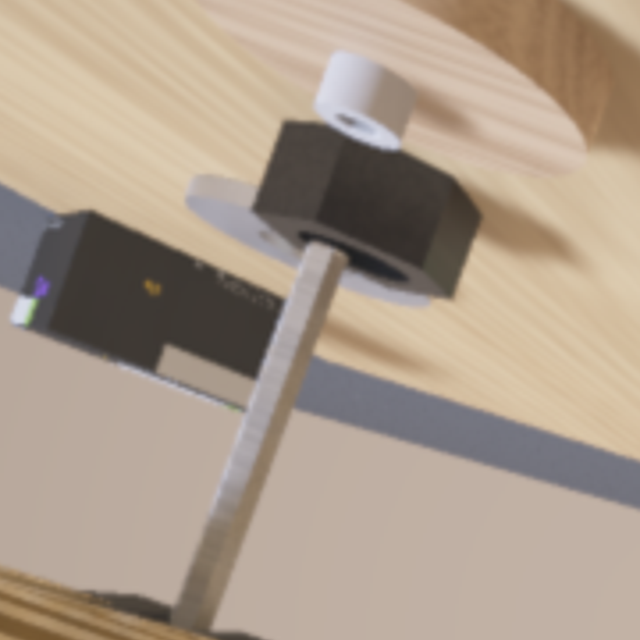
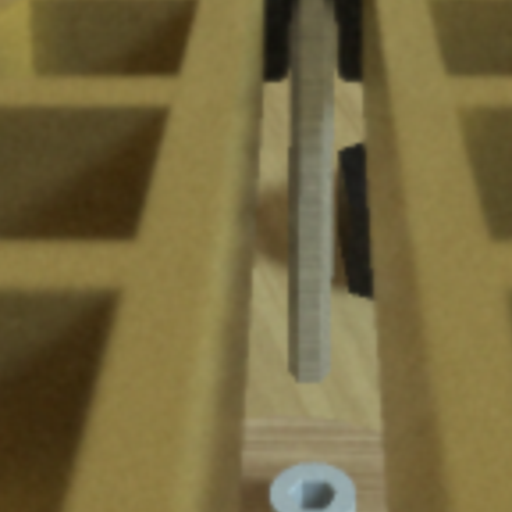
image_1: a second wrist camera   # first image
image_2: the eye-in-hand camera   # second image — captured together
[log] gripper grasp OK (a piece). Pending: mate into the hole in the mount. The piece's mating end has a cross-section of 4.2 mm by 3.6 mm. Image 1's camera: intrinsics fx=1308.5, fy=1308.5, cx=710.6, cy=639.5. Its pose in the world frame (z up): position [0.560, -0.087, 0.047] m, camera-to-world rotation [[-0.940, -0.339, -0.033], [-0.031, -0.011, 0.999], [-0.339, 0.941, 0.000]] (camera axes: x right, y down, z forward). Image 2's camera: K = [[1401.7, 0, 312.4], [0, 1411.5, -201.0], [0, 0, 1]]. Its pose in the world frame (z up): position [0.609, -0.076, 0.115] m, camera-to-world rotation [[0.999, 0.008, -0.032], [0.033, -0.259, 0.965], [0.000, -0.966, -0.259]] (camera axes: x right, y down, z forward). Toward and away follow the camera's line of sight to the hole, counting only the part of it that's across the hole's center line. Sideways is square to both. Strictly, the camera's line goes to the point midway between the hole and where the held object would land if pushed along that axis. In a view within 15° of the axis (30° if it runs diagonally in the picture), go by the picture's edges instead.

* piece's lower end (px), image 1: (328, 250)
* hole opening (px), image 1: (357, 126)
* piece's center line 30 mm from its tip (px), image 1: (222, 536)
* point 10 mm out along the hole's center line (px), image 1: (322, 224)
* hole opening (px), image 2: (312, 493)
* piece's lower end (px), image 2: (309, 373)
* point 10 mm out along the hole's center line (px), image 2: (312, 406)
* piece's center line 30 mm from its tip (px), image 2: (311, 95)
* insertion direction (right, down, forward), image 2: [0.00, 0.97, 0.26]
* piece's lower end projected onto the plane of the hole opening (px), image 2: (309, 473)
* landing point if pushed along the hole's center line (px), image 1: (368, 138)
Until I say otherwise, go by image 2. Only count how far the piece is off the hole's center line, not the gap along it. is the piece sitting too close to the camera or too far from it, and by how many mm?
too far from the camera, 3 mm
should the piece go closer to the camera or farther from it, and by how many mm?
closer to the camera, 3 mm
